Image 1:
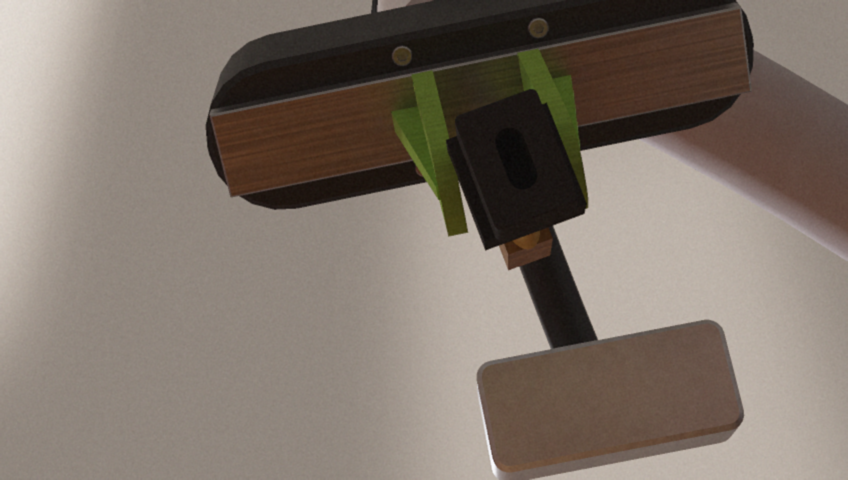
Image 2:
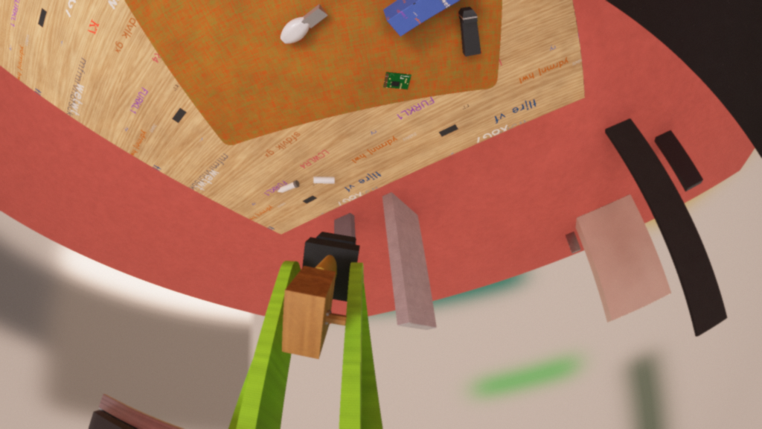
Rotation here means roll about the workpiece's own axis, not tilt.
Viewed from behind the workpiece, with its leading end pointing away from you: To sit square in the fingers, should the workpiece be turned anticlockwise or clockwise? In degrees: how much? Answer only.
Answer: 9° anticlockwise
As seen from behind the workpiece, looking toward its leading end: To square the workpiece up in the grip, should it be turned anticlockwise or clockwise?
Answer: Anticlockwise
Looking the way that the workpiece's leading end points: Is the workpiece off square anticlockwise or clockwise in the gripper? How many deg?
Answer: 9° clockwise
